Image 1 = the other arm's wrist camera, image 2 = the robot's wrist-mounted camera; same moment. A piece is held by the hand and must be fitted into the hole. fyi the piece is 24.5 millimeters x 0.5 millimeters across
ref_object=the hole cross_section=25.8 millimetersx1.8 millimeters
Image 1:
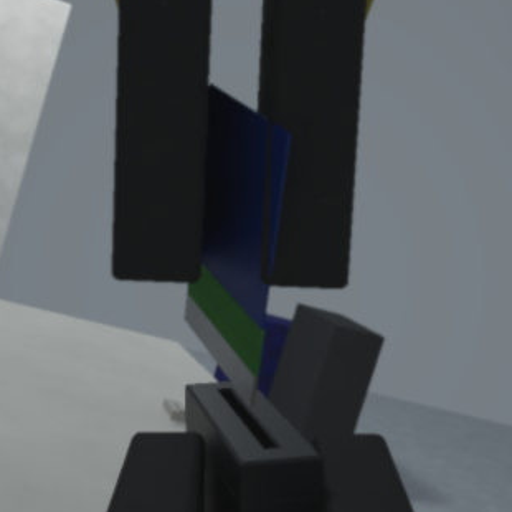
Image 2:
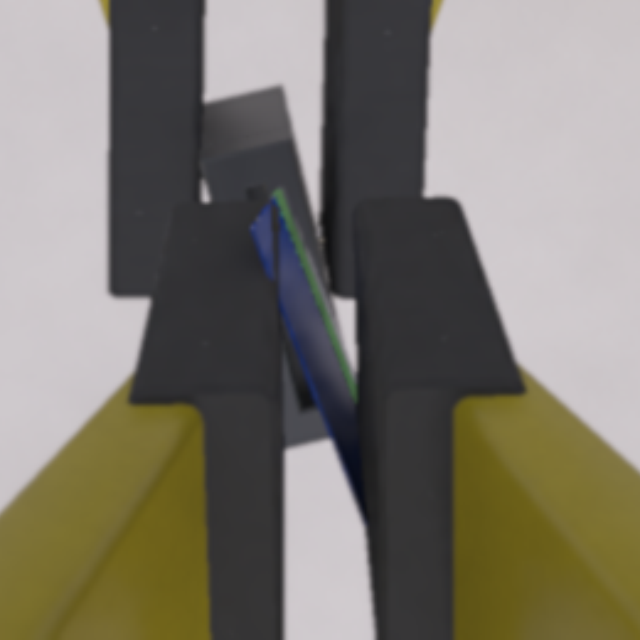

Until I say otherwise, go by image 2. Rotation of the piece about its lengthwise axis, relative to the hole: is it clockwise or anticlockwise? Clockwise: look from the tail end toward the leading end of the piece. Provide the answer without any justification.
anticlockwise

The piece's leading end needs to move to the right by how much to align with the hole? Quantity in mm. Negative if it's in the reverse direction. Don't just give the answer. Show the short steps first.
Leading end at (325, 300), hole at (282, 300)
Gap along the axis ≈ 8.6 mm
Pushed straight in, it lands at (319, 268)
Its miss has a component of 41.2 px to the right
Scale that way ≈ 9.42 px/mm
Offset = 41.2 / 9.42 = 4.4 mm
So: -4.4

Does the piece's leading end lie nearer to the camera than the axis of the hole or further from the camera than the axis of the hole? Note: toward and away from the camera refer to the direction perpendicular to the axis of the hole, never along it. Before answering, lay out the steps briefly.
Image 2: leading end at (325, 300), hole at (282, 300)
Image 1: leading end at (216, 359), hole at (246, 415)
Let g be the gap along the axis, d the offset away from image 2's camera, and s the offset to the right in image 2
s ≈ 4.4 mm
In image 2 it looks 0.5 mm out along the axis: 0.38 g + 0.92 d - 0.03 s = 0.5
In image 1 it looks 7.1 mm out along the axis: 0.95 g + 0.3 d - 0.05 s = 7.1
Solving: g = 8.6 mm, d = -2.9 mm
So: nearer

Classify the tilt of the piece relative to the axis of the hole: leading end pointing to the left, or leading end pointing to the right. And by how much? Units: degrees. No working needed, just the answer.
right, 5°

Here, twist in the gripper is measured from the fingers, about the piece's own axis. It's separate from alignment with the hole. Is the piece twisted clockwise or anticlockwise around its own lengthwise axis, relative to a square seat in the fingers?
anticlockwise

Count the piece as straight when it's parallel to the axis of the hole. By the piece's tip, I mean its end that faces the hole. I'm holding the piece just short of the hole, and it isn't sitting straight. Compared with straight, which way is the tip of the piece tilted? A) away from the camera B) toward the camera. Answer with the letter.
A

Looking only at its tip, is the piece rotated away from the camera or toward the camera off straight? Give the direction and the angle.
Away from the camera, 13°
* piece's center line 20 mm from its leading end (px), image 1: (234, 210)
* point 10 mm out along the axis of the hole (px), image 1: (246, 342)
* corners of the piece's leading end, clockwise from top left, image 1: (185, 320), (188, 320), (252, 404), (248, 404)
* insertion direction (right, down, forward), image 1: [-0.01, 0.99, 0.17]
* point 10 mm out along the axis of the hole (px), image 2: (286, 339)
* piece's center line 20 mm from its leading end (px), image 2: (315, 342)
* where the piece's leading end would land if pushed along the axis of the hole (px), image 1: (216, 423)
